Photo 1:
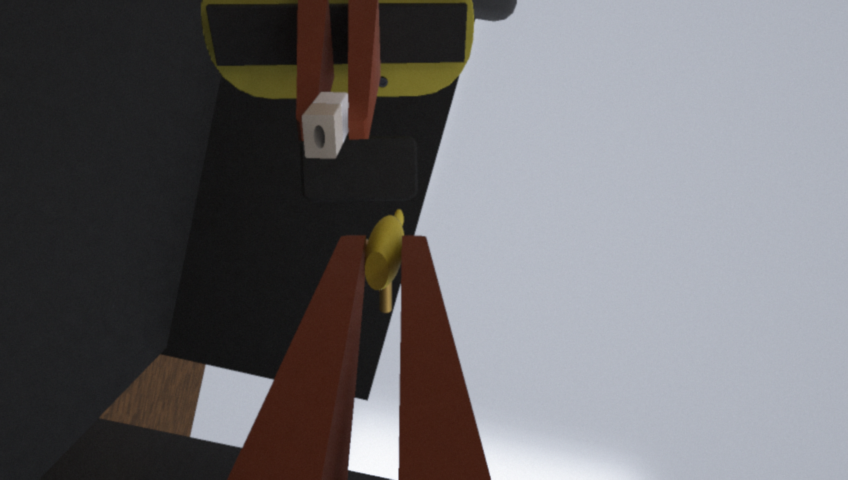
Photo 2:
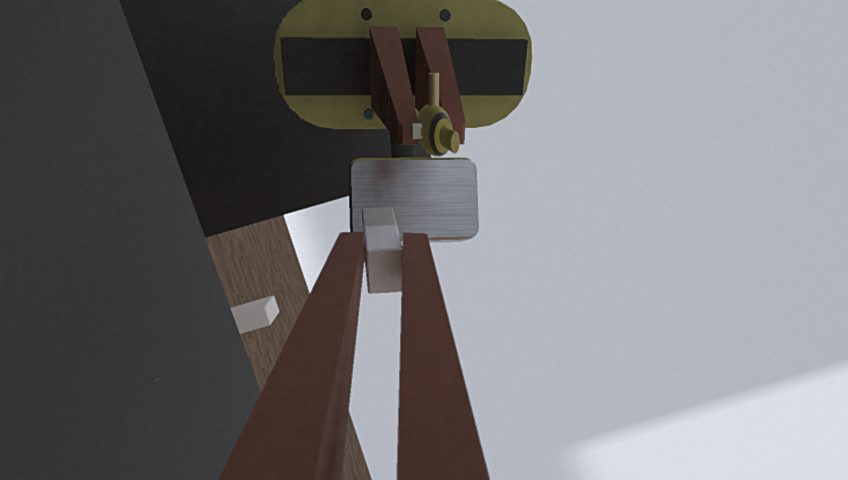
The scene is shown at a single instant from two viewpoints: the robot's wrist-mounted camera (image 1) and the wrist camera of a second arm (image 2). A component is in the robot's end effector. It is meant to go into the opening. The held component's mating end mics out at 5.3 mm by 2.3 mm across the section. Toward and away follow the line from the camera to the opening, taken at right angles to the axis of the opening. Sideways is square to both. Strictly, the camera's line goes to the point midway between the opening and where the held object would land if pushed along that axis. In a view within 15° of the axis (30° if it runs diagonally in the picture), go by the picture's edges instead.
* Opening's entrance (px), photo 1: (319, 137)
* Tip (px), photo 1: (399, 218)
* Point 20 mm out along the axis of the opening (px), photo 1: (301, 165)
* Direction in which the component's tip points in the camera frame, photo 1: [0.11, -0.39, 0.91]
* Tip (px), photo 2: (455, 142)
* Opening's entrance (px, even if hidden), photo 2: (377, 227)
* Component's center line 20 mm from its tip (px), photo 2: (434, 130)
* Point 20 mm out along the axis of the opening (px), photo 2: (372, 199)
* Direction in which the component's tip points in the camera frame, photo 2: [0.23, 0.33, -0.91]
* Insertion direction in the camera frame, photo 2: [0.14, 0.42, -0.90]
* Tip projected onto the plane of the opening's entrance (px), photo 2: (455, 143)
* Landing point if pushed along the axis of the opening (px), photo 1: (399, 218)
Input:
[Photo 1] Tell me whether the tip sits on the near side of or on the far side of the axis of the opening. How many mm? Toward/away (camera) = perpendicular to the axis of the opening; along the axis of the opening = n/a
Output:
13.7 mm to the far side
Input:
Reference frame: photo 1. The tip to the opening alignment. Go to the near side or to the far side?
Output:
Near side
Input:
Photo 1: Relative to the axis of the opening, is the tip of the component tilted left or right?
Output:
Right
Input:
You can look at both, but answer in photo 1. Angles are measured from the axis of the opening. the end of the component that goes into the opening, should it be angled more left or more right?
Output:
left
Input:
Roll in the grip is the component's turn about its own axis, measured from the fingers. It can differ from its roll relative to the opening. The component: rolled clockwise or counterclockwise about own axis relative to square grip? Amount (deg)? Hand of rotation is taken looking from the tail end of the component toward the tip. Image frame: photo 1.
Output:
0°
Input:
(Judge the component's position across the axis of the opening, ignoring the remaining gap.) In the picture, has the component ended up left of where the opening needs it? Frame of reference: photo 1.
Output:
No
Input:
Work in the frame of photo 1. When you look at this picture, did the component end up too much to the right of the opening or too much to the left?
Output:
right
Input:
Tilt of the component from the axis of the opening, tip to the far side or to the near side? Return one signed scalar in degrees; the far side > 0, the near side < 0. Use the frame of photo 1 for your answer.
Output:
3
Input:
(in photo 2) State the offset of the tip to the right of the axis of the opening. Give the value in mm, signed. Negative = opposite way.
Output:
25.2
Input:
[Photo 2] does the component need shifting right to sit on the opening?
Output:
no
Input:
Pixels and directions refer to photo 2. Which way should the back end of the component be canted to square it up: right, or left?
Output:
It should be canted right.
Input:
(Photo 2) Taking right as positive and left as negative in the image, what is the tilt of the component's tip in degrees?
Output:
7°
